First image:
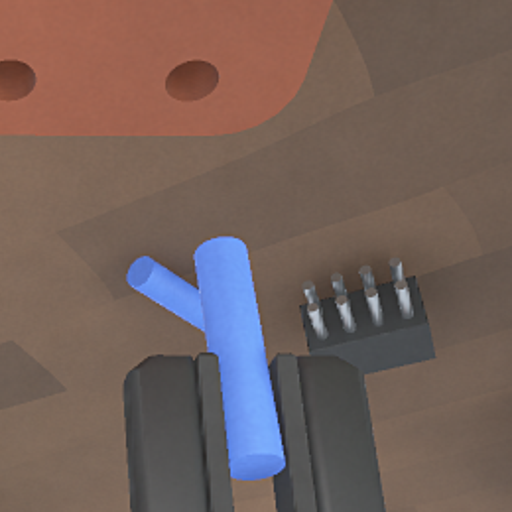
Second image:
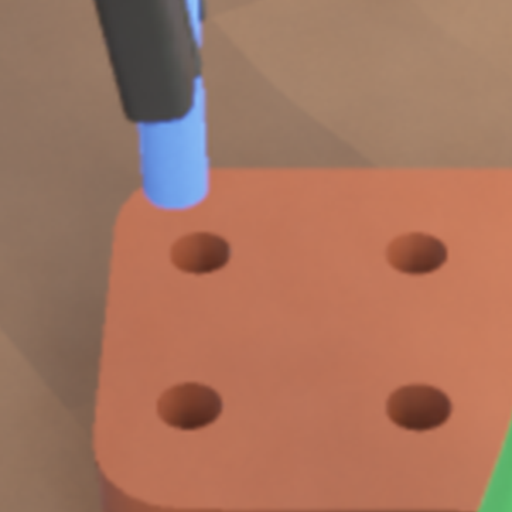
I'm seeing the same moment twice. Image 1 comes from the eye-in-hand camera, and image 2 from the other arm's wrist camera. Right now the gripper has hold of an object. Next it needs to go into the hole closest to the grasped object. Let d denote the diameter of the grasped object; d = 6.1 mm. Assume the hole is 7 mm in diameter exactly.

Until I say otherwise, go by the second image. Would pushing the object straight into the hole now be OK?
Yes. It's lined up and straight, so slide it straight in.
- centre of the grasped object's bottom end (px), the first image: (220, 253)
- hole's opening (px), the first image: (192, 81)
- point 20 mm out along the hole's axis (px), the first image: (210, 196)
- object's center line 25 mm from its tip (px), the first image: (250, 440)
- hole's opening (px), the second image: (189, 406)
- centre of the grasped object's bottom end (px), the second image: (175, 187)
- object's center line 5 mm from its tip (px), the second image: (172, 144)
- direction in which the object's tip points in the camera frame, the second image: [0.03, 0.60, 0.80]
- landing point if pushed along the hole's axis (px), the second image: (189, 406)
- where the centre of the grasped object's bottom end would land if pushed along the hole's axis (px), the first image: (192, 81)
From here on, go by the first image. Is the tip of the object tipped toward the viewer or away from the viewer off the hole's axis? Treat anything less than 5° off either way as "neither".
neither
